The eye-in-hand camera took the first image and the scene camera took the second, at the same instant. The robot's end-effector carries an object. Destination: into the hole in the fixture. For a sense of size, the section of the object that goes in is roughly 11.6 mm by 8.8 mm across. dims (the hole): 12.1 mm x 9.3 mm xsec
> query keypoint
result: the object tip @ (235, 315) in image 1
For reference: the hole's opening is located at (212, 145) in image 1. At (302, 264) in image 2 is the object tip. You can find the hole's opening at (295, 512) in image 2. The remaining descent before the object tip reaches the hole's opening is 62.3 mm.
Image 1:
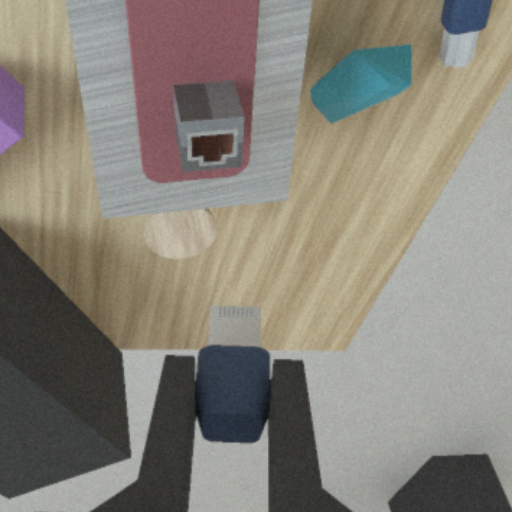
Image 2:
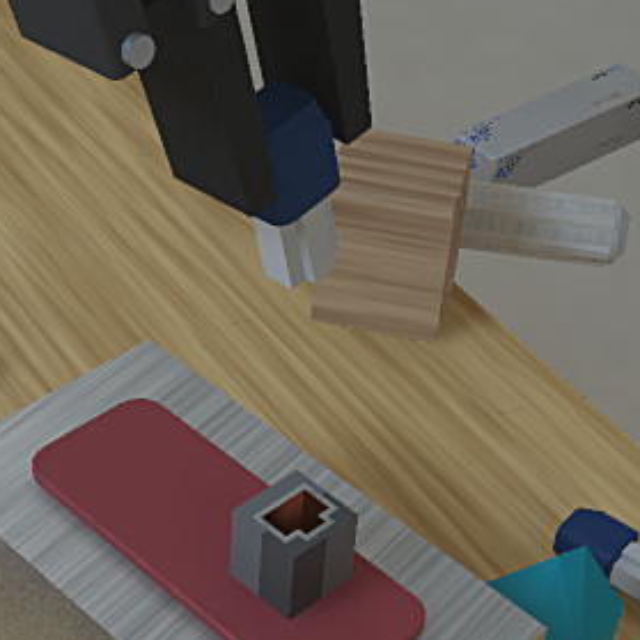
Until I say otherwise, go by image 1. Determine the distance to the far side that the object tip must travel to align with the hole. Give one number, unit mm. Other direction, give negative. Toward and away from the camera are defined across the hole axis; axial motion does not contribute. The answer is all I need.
0.0
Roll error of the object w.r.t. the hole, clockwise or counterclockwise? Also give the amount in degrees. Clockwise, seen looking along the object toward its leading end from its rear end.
0 degrees
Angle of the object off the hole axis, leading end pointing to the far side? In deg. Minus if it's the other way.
8
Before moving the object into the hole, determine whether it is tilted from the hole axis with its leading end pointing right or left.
right
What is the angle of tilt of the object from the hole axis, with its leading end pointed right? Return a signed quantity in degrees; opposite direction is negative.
10
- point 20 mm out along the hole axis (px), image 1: (223, 191)
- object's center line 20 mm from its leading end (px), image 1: (233, 381)
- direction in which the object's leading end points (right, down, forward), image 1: [0.05, -0.74, 0.68]
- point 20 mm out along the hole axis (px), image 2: (301, 437)
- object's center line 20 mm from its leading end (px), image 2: (283, 169)
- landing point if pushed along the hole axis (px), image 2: (283, 524)
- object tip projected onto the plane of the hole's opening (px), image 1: (198, 148)
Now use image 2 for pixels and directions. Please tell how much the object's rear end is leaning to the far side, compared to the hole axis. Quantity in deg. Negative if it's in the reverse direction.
-4
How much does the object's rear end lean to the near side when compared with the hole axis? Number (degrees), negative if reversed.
4
